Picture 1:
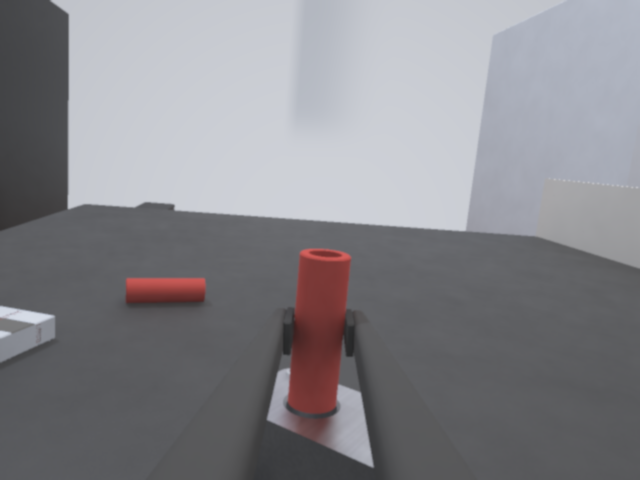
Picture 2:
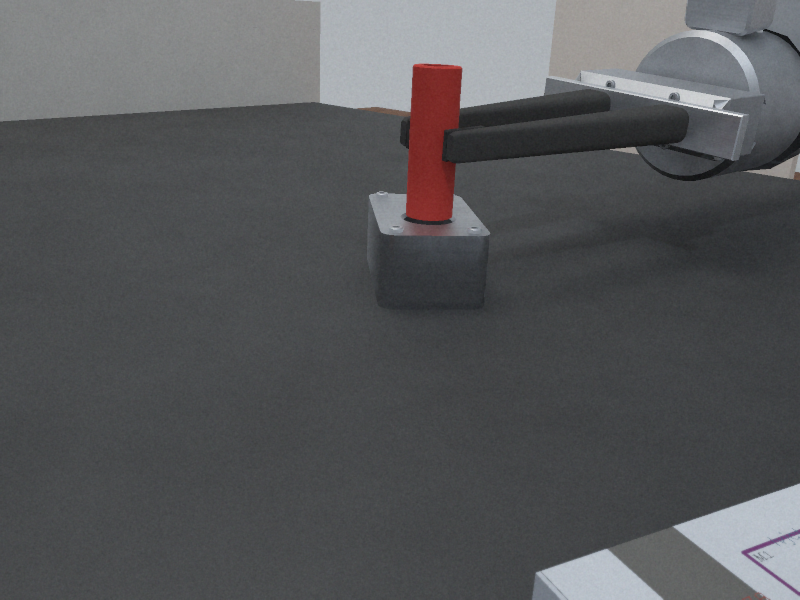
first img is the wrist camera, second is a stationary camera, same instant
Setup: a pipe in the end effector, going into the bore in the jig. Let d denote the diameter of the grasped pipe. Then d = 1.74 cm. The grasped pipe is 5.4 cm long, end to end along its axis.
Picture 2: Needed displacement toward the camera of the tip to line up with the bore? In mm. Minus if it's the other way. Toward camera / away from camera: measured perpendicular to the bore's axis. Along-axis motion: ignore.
0.1

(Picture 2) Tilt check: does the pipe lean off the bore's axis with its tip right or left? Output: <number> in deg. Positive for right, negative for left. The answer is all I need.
0
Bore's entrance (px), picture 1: [311, 403]
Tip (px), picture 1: [312, 401]
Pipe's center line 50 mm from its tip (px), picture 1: [324, 263]
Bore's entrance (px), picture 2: [428, 217]
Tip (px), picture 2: [428, 214]
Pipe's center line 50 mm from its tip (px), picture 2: [437, 75]
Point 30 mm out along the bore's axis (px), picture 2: [432, 136]
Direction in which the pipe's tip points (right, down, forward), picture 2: [-0.04, 0.94, 0.35]
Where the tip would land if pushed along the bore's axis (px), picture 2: [428, 217]
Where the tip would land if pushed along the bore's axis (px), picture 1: [311, 403]
